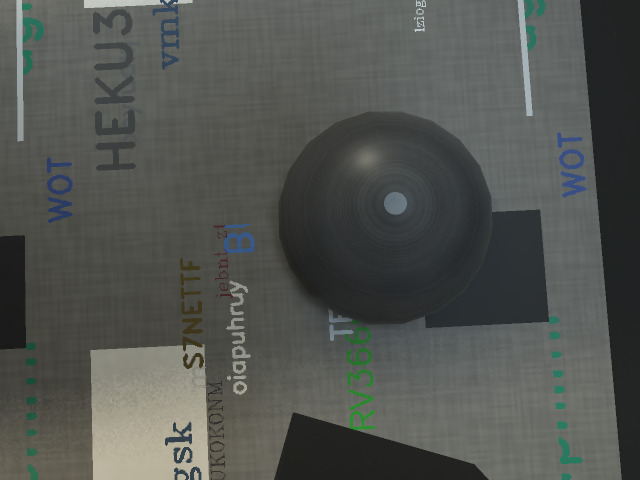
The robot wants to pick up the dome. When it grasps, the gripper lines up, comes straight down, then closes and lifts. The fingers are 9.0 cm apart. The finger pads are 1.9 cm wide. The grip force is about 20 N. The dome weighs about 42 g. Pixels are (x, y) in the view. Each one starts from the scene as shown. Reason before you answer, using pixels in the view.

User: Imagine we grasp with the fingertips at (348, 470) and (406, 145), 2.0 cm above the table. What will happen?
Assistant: Way in: a finger hits the dome at (402, 137).
Answer: A finger hits the dome on the way in.

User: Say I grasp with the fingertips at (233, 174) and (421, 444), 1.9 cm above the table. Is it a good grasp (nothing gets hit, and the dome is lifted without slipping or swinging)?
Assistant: Way in: clear.
The fingers overlap it by 0.6 cm from their tips.
They only catch its edge, so the first finger pushes it aside.
Answer: No
